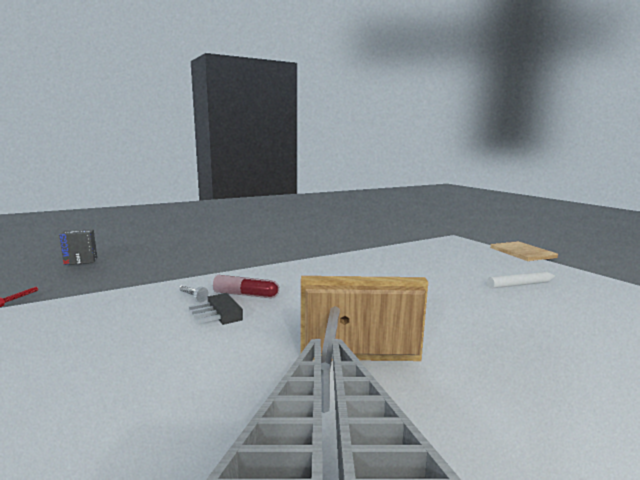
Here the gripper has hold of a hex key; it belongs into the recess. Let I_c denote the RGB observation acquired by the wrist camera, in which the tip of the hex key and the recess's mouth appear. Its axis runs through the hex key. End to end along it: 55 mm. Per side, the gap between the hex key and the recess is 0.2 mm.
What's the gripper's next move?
Tilt the hex key's back end 7° to the right and 3° nearer to the camera, pivoting on its tip. Move the hex key 4 mm to the right and 8 mm further from the camera. Then slide it straight in.
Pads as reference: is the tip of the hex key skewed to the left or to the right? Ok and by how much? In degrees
right, 7°
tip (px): (335, 310)
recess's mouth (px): (344, 320)
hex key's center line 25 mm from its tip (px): (330, 335)
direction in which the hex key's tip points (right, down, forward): [0.12, -0.32, 0.94]
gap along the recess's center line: 2 mm
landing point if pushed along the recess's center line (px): (334, 308)
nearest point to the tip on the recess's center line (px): (345, 322)
